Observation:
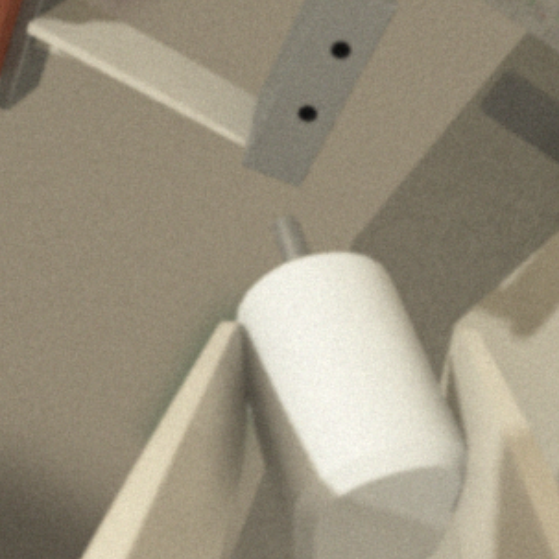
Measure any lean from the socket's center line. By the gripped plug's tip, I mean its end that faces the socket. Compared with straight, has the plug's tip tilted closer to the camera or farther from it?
Closer to the camera.
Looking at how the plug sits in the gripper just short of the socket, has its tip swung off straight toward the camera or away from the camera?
Its tip has swung 5° toward the camera.
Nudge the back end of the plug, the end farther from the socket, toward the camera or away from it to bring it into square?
Toward the camera
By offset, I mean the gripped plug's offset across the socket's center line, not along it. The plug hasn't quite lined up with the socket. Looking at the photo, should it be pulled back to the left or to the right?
It should be pulled back to the right.
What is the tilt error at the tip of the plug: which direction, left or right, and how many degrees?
Left, 19°
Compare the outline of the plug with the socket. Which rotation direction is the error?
Counterclockwise
